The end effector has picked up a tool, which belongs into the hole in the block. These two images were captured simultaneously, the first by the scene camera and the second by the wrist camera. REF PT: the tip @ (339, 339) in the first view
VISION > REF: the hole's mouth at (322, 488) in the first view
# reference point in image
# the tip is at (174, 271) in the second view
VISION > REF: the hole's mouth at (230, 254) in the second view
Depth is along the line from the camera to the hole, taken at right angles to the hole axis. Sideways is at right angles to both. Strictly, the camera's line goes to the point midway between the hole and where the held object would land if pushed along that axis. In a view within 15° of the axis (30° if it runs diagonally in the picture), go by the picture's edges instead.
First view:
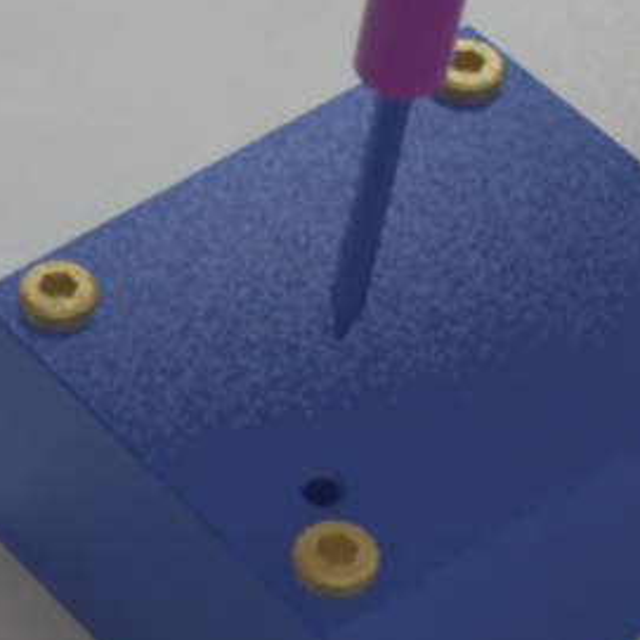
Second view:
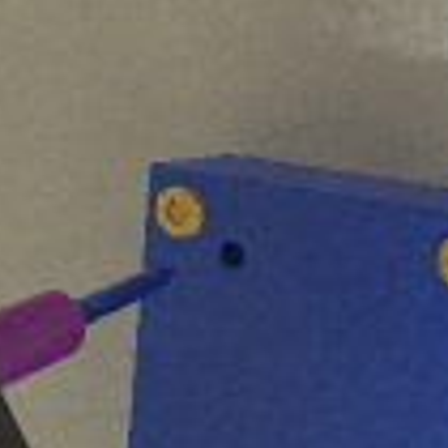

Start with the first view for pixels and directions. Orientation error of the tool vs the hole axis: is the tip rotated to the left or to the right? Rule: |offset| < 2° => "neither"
Left
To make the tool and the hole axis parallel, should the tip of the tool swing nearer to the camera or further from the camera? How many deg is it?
Further, 2°
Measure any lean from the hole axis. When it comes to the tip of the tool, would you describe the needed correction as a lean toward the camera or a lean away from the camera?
Away
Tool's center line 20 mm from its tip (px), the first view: (381, 151)
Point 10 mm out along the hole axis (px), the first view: (331, 407)
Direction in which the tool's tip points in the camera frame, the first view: [-0.03, 0.68, 0.73]
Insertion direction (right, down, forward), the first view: [0.06, 0.66, 0.75]
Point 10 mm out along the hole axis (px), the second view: (200, 263)
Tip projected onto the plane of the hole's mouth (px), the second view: (230, 255)
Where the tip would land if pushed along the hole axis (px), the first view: (322, 487)
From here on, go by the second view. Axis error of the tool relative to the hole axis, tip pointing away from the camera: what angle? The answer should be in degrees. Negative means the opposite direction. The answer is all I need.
-3
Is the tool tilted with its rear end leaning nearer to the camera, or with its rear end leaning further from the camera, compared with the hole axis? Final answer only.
Further
